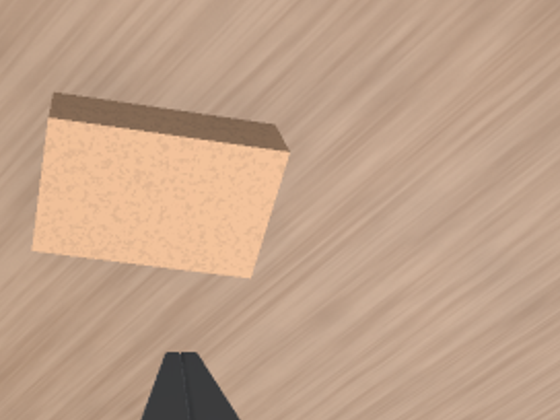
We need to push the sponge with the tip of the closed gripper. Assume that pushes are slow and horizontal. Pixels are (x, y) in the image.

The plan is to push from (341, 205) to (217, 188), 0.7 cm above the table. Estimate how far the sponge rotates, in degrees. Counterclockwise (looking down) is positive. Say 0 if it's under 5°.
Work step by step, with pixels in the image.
In the image, it goes mostly left.
The center of mass is at (154, 187). Projected to the push's height, it's at (153, 179).
The push's line passes through the center of mass.
Pushing left, through the center of mass, slides it with almost no turn.
Answer: 0
